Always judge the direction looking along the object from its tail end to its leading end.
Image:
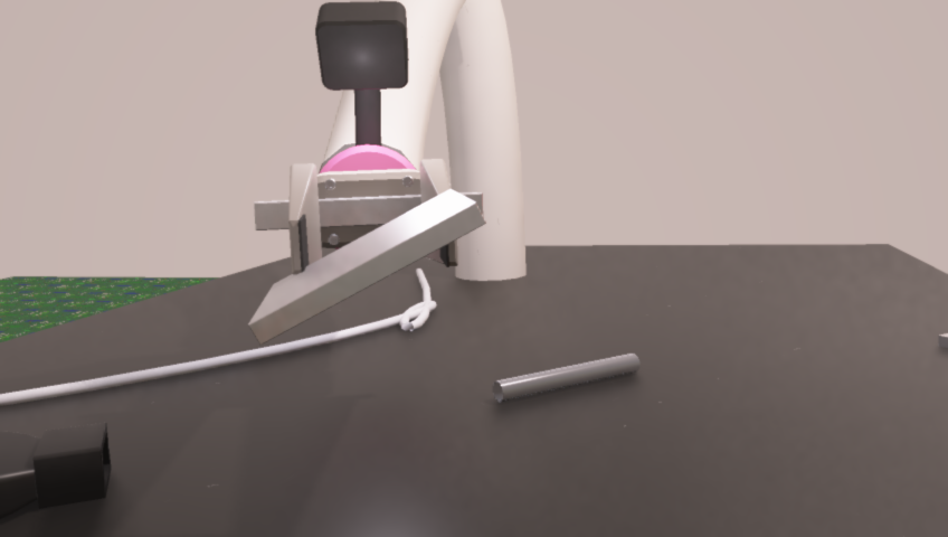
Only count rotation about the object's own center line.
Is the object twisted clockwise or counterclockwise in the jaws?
clockwise

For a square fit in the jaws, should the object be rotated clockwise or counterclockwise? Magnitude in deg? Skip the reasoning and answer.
26° counterclockwise
